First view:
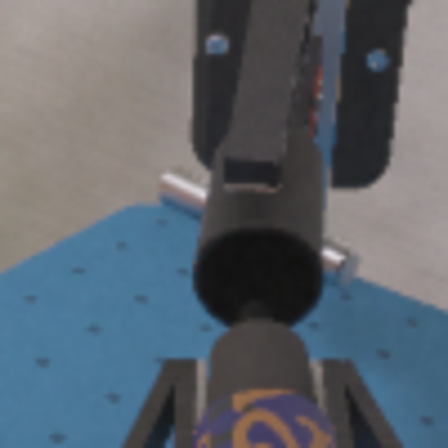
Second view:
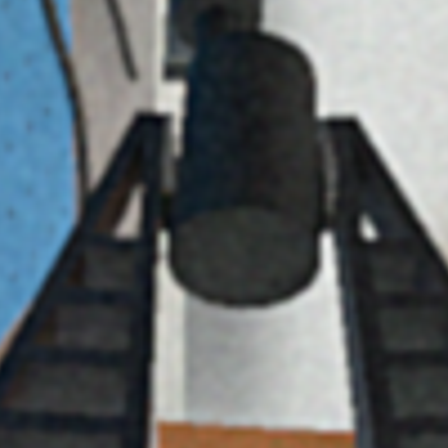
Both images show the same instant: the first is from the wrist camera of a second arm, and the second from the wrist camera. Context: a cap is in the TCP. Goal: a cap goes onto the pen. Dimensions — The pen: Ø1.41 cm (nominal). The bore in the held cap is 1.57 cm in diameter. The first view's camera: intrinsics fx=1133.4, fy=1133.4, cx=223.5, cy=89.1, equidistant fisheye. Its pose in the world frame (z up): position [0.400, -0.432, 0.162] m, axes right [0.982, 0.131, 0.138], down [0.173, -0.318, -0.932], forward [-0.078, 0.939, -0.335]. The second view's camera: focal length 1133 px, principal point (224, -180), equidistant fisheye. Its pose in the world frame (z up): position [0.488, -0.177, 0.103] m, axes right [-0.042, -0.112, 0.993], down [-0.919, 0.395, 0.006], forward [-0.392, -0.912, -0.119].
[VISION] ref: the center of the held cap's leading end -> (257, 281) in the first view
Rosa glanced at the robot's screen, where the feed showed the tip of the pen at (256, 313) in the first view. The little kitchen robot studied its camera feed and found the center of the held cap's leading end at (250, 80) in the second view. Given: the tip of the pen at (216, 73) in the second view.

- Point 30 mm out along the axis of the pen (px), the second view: (211, 252)

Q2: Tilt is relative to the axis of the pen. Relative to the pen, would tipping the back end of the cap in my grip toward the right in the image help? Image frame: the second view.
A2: Yes

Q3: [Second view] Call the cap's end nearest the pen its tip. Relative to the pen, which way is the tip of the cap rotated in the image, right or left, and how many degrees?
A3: Right, 2 degrees
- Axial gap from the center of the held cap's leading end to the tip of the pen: 1 mm

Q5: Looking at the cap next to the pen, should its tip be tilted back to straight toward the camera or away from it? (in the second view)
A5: Its tip should be tilted back toward the camera.

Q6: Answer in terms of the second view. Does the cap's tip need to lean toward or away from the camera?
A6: It needs to lean toward the camera.
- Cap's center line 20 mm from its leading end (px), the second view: (246, 184)
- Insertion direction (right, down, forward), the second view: [0.02, -0.53, 0.85]

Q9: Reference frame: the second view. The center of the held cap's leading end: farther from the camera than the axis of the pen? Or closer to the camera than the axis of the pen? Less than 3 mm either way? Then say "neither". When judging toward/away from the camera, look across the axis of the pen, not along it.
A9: neither
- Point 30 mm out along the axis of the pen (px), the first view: (250, 200)
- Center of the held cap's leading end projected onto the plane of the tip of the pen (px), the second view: (250, 75)
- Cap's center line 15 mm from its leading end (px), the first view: (263, 225)
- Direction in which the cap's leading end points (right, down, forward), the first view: [-0.08, 0.39, -0.92]
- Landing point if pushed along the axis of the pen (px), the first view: (258, 285)

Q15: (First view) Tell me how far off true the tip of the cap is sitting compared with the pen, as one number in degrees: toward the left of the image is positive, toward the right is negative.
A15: 5°
